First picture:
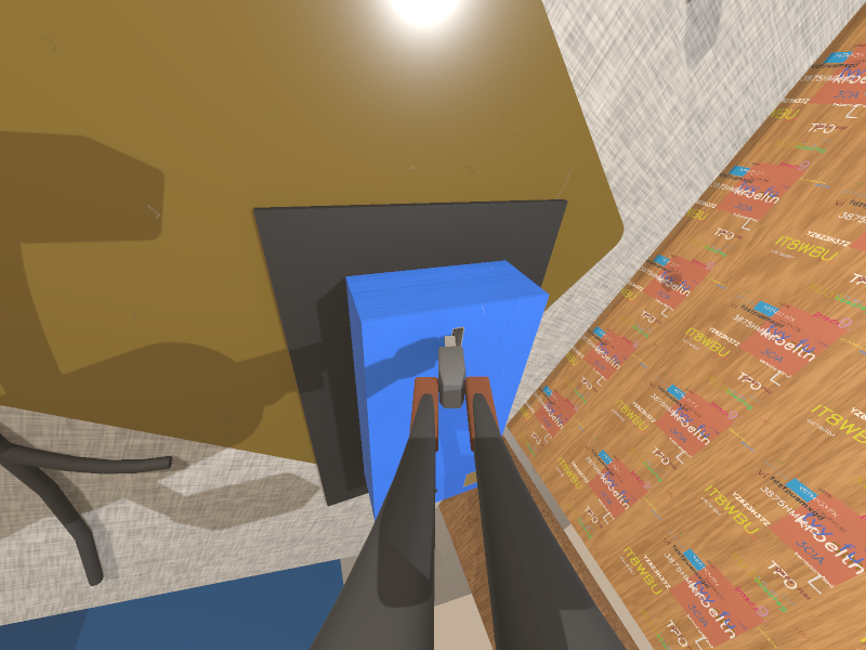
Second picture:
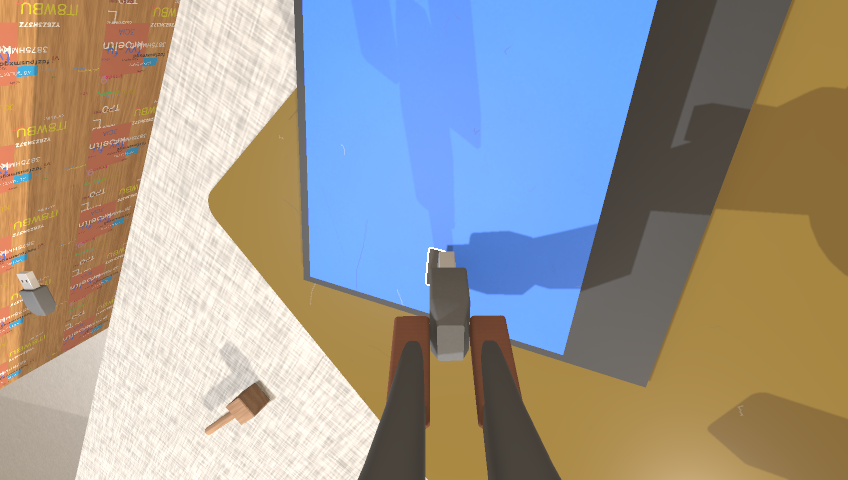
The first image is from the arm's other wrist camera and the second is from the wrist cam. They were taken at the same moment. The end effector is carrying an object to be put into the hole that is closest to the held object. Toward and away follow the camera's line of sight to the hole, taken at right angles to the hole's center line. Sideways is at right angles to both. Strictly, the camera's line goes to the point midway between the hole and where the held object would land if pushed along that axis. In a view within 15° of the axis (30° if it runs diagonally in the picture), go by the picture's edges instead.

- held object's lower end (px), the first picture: (449, 346)
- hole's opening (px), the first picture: (456, 339)
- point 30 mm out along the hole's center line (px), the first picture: (489, 386)
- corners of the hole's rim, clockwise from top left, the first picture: (453, 329), (463, 327), (460, 349), (450, 351)
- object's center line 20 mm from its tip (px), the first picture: (451, 375)
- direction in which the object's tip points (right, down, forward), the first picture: [0.02, -0.51, 0.86]
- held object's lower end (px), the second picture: (446, 268)
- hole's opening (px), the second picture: (435, 268)
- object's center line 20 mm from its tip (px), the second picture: (448, 311)
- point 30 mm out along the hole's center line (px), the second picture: (392, 319)
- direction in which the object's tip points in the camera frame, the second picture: [0.02, -0.51, 0.86]
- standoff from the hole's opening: 1.6 mm
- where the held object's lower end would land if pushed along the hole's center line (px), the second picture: (448, 265)
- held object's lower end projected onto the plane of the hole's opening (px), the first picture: (448, 344)
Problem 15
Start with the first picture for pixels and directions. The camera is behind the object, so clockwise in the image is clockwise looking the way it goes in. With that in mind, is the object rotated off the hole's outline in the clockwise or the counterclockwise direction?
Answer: It's rotated off in the counterclockwise direction.
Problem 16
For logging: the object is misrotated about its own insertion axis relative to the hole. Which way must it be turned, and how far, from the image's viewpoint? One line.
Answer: clockwise 5 degrees
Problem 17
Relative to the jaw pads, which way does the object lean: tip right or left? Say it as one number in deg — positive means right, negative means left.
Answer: 0
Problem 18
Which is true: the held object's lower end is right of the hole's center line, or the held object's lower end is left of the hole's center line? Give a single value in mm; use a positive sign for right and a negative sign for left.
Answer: -4.4
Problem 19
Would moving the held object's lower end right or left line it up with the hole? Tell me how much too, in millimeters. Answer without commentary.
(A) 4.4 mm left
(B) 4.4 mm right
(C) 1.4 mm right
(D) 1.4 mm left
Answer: B
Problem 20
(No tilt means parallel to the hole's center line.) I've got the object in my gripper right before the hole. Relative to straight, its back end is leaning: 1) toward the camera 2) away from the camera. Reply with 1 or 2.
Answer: 1
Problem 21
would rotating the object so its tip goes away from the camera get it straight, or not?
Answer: no
